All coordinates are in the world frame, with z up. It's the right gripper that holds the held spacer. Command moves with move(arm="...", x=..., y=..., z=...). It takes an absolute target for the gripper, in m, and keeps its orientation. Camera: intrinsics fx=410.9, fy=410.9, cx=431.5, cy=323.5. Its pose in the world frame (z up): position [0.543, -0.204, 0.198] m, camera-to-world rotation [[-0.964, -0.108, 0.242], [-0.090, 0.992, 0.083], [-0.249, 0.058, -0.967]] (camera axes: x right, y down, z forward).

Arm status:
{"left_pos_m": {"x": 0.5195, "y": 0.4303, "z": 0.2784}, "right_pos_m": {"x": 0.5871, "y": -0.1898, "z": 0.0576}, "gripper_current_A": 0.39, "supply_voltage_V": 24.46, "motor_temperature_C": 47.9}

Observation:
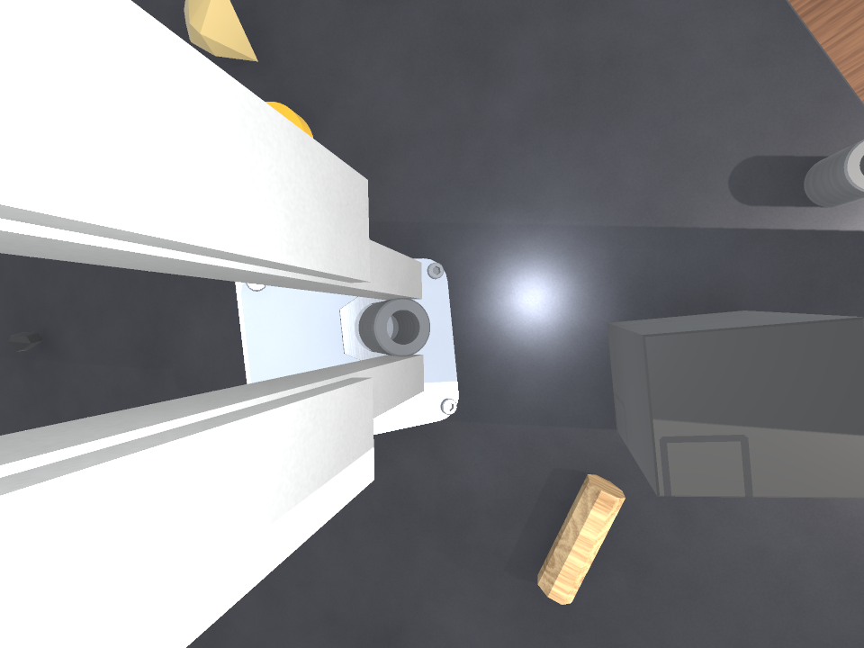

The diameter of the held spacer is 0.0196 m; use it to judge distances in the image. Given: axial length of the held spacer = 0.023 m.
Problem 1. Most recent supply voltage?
24.46 V

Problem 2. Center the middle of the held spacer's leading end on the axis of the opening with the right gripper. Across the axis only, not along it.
move(arm="right", x=0.5871, y=-0.1898, z=0.0576)
